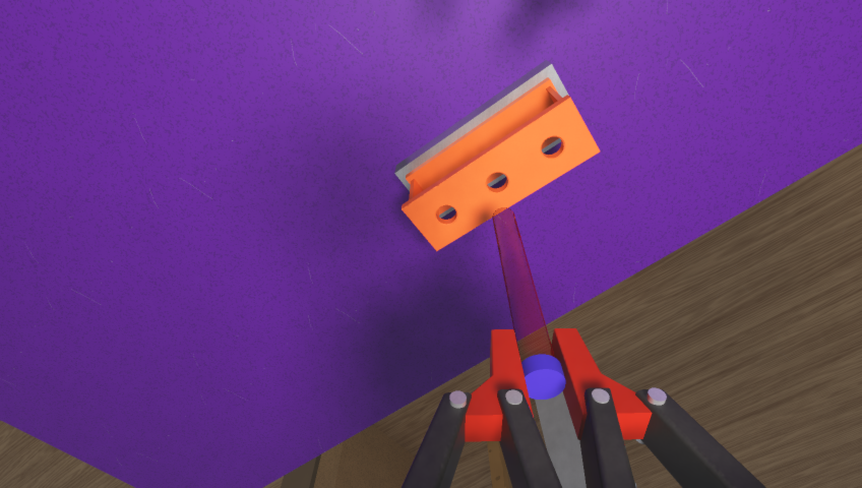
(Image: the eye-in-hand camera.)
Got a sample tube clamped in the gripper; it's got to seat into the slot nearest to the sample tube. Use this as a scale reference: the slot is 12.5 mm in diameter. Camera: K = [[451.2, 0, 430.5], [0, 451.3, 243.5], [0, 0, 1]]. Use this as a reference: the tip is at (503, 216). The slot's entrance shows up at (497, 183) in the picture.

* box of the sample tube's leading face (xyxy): [493, 207, 513, 225]
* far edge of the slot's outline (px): (500, 192)
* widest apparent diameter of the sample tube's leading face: 20 px
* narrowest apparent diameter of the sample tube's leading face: 17 px
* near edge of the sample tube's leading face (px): (500, 207)
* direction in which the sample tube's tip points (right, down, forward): [0.02, -0.52, 0.85]
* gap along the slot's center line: 41 mm
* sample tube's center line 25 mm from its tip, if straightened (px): (510, 241)
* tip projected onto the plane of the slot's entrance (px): (493, 184)
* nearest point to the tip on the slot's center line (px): (507, 215)
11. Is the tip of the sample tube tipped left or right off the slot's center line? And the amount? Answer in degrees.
1° right
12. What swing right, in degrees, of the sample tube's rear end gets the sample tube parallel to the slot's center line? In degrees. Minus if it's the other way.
+1
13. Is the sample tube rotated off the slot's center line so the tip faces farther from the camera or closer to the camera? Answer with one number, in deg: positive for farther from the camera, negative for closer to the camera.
0
